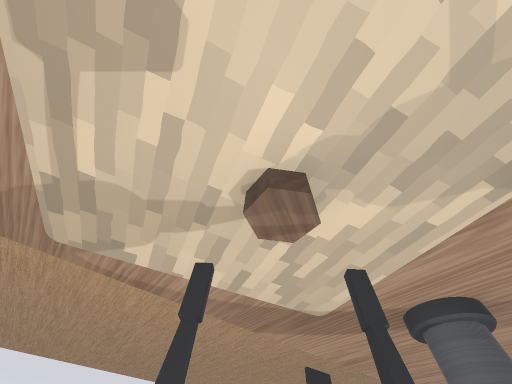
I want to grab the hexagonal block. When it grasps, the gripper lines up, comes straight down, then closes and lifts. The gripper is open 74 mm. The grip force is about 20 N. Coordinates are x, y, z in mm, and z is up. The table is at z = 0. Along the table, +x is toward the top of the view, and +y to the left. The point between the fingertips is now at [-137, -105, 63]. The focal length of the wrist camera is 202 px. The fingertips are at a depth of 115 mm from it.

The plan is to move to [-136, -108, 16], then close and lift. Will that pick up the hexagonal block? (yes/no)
yes

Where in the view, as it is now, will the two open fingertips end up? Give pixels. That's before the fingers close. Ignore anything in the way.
[231, 210] and [329, 214]

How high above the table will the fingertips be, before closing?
16 mm
